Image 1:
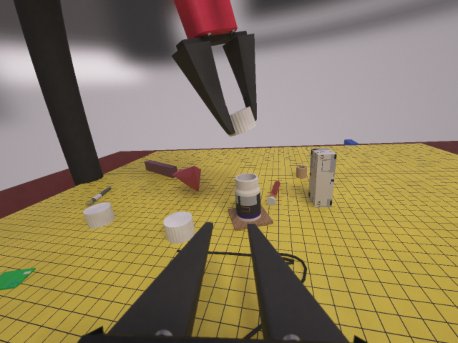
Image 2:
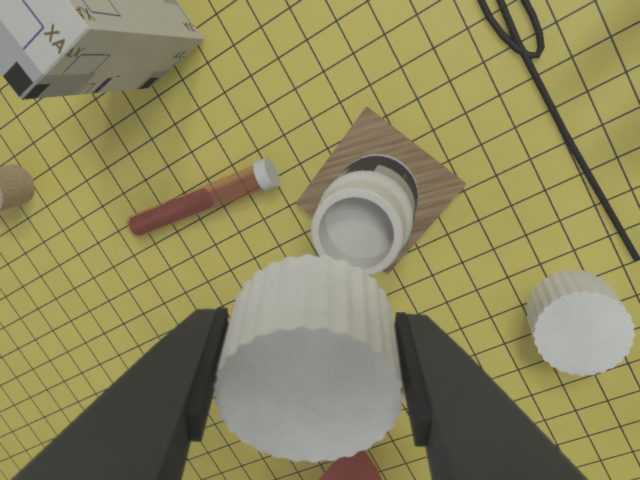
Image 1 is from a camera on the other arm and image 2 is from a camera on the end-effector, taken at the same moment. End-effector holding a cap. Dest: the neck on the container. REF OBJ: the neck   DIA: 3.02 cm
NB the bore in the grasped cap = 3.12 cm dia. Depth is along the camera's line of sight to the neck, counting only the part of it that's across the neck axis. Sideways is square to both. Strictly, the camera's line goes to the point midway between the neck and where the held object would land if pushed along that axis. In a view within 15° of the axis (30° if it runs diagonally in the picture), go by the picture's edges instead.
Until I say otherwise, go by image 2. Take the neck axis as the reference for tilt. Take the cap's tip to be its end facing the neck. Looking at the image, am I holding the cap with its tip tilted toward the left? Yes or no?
Yes
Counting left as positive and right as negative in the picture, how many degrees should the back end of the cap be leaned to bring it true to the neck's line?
15°
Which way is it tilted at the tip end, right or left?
left
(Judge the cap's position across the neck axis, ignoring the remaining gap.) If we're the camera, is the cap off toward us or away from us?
away from us
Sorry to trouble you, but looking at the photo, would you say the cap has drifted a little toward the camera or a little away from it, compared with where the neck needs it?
away
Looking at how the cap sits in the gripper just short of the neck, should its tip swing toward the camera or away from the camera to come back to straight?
Its tip should swing 7° away from the camera.
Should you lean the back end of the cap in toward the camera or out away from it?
toward
